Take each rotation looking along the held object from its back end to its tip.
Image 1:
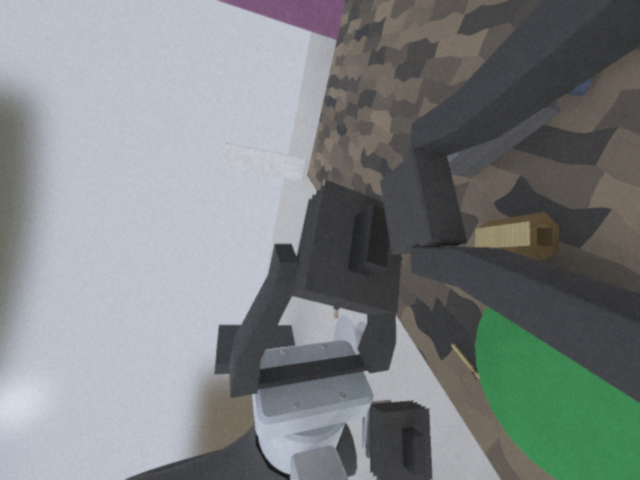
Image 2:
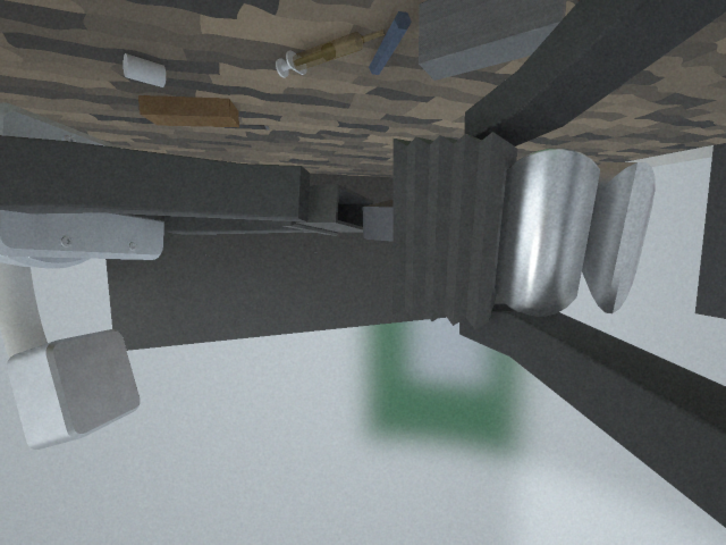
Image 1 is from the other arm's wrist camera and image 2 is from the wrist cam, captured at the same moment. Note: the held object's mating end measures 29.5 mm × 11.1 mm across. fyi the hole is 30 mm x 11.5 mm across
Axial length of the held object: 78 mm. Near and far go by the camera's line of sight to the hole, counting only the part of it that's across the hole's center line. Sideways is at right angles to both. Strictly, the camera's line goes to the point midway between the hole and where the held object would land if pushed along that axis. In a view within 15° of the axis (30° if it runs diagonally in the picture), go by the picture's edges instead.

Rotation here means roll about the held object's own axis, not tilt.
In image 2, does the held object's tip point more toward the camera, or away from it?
away

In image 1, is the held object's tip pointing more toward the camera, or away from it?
toward

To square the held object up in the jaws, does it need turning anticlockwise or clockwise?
clockwise
